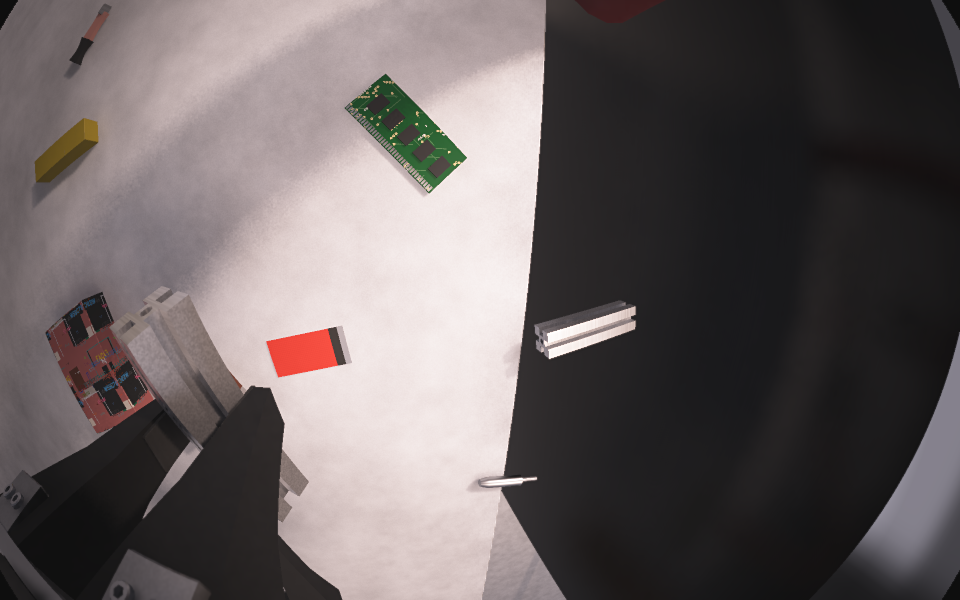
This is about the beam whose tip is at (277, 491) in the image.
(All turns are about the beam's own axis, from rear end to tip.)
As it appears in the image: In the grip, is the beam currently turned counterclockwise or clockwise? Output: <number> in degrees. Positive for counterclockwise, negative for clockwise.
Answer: -22
